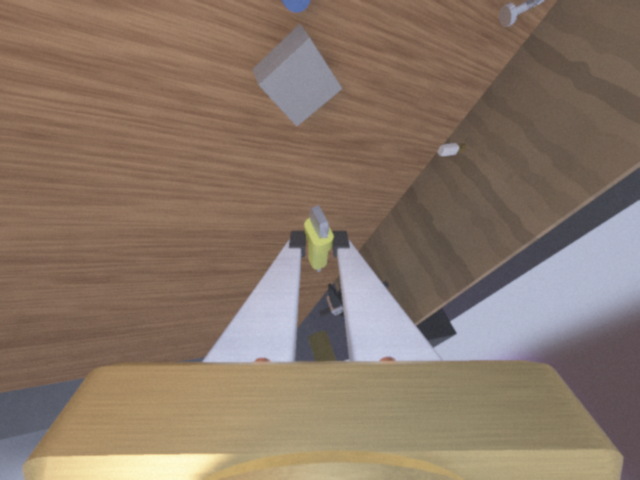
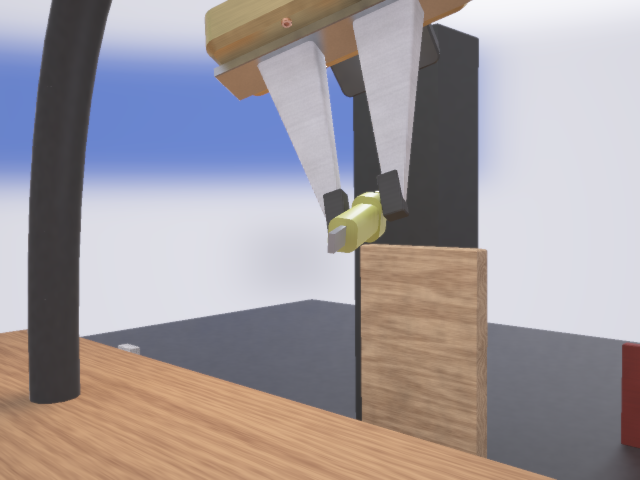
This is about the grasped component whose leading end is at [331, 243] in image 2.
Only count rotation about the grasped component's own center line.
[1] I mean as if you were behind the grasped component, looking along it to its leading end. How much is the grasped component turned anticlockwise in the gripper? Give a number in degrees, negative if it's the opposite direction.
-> +24.3

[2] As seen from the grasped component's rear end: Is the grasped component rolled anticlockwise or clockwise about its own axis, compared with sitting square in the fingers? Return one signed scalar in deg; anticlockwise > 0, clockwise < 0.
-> +24.3

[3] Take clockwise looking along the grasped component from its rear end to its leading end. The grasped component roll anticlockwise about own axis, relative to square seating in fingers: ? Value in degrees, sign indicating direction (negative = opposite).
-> +24.3

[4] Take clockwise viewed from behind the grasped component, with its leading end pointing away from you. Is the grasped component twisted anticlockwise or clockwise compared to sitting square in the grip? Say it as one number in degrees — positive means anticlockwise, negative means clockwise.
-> +24.3

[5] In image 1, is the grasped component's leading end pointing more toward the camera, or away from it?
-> away
